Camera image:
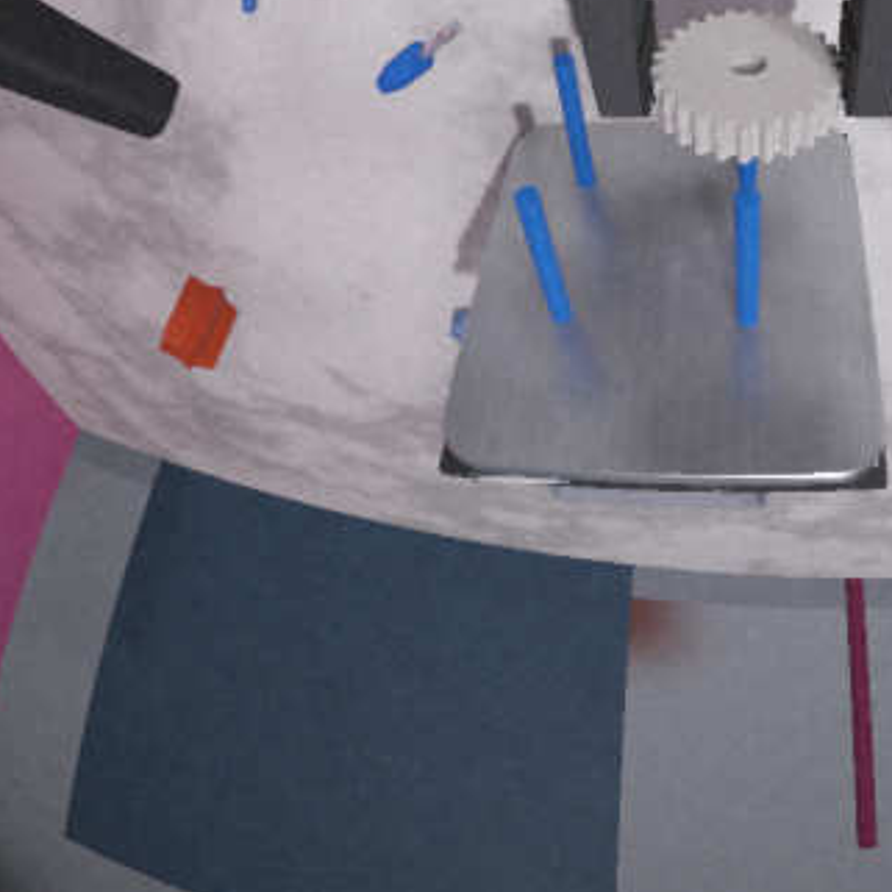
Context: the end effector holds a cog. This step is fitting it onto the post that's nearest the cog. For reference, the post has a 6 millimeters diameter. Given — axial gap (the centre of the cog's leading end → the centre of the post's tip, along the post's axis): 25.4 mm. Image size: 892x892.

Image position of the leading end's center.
(747, 97)
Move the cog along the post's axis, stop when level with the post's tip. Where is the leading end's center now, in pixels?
(747, 185)
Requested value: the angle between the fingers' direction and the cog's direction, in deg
0.0°
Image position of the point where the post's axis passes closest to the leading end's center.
(747, 109)
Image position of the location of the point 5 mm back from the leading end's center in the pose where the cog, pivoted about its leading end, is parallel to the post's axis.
(747, 78)
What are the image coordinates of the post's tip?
(747, 197)
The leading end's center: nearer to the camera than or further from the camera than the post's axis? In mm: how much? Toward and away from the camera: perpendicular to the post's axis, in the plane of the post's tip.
further, 3.7 mm
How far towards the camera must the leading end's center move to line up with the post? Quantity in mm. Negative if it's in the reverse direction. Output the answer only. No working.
3.7
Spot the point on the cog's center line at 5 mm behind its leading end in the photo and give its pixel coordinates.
(747, 78)
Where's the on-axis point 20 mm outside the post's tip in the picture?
(747, 130)
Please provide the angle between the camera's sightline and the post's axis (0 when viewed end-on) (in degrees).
42.6°
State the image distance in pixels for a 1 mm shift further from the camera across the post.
3.4
